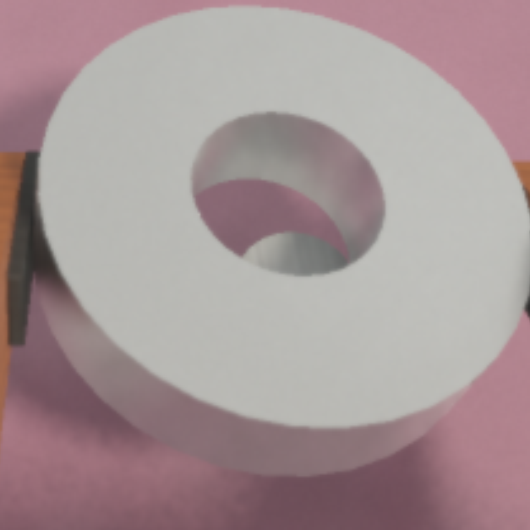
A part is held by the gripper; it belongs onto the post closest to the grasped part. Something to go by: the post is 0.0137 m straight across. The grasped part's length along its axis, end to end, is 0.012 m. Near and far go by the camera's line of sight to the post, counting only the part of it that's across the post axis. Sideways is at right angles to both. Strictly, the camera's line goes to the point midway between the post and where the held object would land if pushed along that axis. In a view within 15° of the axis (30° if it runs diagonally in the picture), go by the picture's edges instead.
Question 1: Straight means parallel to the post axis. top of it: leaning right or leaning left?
right

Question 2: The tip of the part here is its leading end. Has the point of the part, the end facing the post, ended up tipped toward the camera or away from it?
Toward the camera

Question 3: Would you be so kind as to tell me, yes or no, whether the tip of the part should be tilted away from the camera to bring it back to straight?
Yes

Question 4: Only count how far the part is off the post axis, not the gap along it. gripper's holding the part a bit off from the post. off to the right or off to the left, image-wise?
to the left
